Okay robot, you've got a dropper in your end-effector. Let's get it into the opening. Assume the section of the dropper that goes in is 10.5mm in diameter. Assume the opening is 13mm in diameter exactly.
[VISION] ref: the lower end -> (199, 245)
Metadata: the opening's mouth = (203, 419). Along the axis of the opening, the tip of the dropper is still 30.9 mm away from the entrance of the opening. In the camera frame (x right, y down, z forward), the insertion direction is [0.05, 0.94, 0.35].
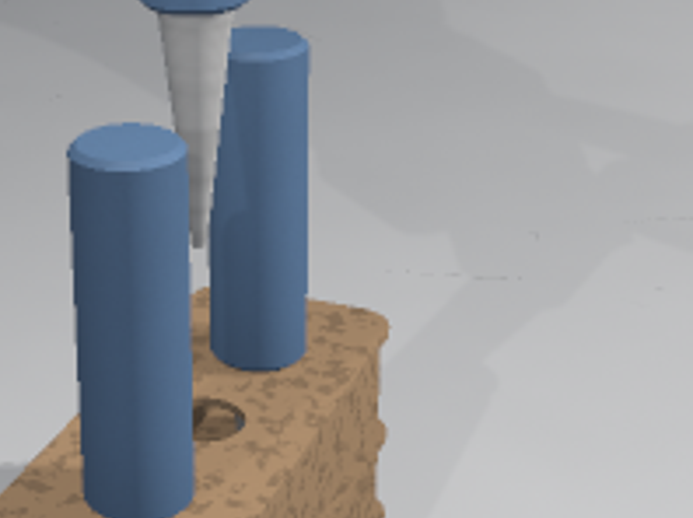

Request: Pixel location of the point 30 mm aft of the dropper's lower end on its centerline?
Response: (195, 46)
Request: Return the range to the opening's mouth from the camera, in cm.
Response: 25.6 cm
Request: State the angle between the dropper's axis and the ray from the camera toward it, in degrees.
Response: 65°
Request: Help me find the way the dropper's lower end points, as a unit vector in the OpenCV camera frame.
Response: [0.05, 0.94, 0.35]
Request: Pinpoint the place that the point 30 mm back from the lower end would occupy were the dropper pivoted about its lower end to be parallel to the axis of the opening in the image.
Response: (195, 46)
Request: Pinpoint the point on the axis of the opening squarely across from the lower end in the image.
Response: (199, 234)
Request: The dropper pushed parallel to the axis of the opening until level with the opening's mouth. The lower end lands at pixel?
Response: (202, 433)
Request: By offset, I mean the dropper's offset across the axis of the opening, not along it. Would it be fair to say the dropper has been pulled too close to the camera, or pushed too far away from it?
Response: pulled
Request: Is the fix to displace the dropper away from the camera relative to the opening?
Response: Yes
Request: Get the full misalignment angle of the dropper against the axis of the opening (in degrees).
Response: 0°
